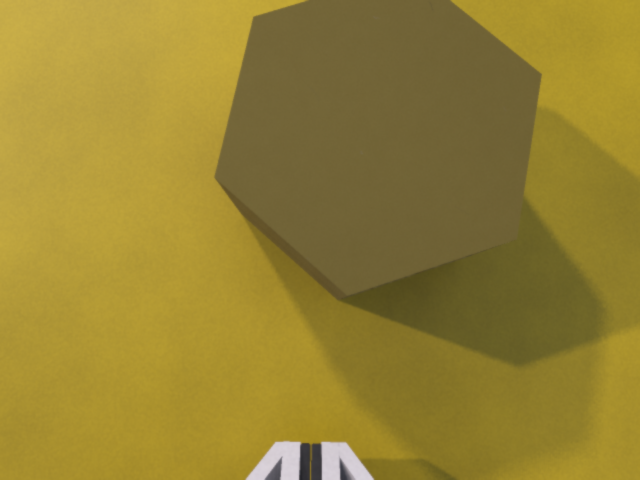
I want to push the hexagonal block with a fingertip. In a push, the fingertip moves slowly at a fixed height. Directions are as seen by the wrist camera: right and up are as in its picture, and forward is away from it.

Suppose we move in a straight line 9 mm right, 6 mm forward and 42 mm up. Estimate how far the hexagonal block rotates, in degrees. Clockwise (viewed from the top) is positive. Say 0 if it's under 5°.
0
